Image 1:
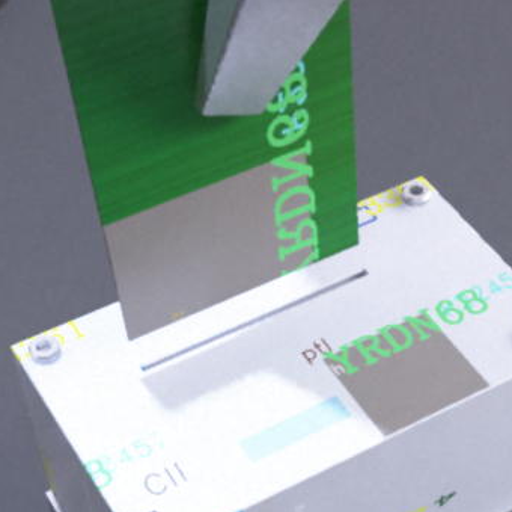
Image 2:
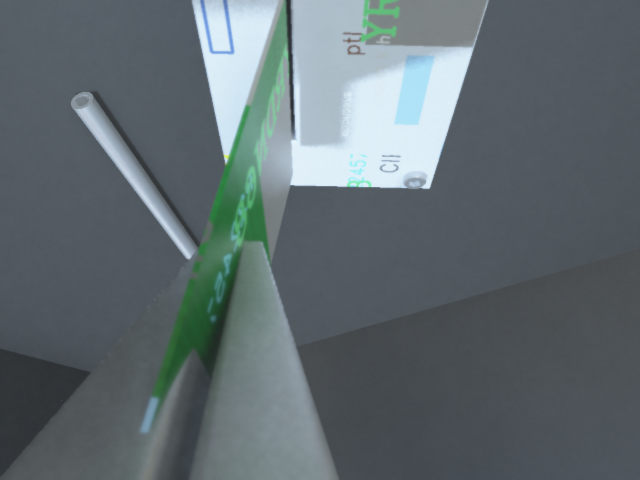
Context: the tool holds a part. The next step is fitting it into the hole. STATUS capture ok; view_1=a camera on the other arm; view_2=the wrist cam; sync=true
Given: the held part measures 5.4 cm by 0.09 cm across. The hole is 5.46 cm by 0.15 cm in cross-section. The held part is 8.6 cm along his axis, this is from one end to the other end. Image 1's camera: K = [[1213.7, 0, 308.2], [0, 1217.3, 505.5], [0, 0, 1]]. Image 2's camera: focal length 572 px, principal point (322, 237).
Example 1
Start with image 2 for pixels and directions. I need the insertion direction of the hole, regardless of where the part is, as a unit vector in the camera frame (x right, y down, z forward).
[0.02, -0.86, 0.50]

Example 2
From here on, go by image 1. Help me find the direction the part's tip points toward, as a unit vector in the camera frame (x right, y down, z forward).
[0.06, 0.66, 0.74]

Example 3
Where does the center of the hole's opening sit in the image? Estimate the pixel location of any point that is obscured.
(256, 318)

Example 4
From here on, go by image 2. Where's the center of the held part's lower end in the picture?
(288, 100)

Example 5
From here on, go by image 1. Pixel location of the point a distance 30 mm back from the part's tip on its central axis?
(230, 163)

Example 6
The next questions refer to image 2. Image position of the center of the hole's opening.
(289, 63)

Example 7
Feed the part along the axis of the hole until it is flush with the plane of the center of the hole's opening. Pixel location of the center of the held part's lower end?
(289, 70)

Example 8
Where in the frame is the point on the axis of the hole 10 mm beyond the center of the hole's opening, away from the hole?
(287, 96)

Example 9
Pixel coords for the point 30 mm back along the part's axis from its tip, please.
(257, 211)

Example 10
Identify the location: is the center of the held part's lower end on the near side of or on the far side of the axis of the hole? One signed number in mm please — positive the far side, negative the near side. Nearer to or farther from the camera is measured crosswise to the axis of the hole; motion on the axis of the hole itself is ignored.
2.0

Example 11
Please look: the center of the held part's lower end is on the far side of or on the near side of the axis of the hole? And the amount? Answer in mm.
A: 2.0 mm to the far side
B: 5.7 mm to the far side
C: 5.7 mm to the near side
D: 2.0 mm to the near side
A

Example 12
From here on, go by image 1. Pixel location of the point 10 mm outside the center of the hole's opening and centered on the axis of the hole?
(255, 284)

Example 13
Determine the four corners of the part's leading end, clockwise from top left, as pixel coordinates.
(134, 337), (351, 245), (353, 247), (135, 340)

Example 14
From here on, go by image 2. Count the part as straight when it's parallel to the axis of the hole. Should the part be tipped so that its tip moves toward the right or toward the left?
Its tip should move toward the left.

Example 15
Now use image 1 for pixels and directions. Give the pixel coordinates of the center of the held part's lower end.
(247, 291)

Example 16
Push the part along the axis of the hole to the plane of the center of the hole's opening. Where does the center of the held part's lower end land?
(248, 322)

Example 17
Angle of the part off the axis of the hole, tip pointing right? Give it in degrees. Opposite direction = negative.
4.0

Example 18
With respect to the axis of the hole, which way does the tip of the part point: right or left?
Right
